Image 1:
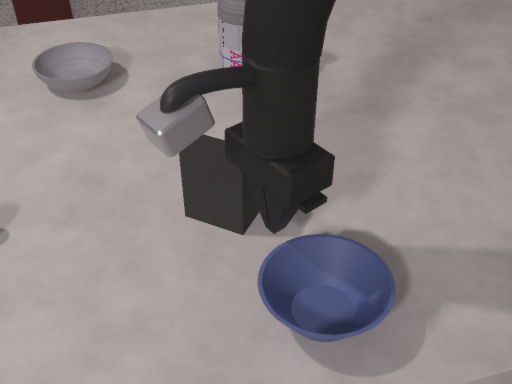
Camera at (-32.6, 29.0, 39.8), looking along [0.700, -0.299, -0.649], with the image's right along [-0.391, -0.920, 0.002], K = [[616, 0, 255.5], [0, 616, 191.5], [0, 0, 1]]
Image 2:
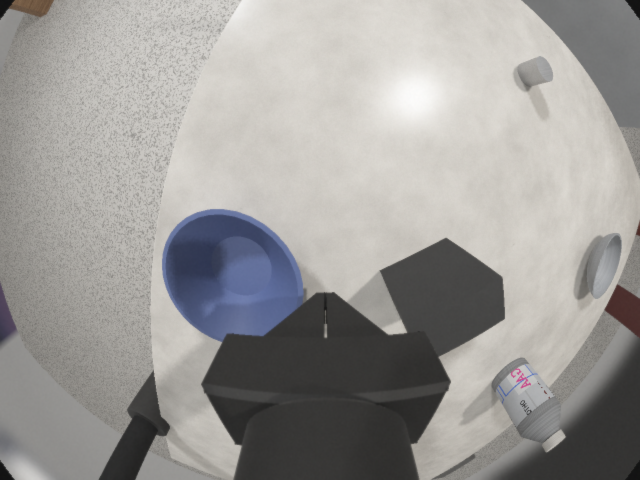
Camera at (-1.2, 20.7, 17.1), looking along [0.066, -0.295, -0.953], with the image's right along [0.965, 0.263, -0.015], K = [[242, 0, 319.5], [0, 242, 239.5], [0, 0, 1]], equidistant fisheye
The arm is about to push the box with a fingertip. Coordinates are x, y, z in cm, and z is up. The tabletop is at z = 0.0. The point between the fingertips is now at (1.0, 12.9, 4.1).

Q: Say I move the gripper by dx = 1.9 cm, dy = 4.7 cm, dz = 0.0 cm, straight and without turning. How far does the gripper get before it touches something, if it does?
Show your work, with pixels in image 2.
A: Path of the gripper's tip: (325, 300) to (379, 239)
Height above the table: 4.1 cm to 4.1 cm
Nothing is in the way.
Answer: All the way

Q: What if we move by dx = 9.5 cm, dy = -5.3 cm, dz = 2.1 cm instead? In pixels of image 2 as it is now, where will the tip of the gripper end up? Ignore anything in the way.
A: (424, 389)

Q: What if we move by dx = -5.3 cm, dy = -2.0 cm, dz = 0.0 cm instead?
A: (240, 303)

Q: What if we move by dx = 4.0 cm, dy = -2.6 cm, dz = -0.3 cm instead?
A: (369, 338)

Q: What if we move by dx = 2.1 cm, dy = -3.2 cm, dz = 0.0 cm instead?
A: (341, 343)

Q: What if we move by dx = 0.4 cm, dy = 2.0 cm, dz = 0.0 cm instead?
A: (340, 274)

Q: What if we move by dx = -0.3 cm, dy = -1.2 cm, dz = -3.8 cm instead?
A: (317, 286)

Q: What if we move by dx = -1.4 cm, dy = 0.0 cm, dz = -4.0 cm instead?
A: (307, 268)
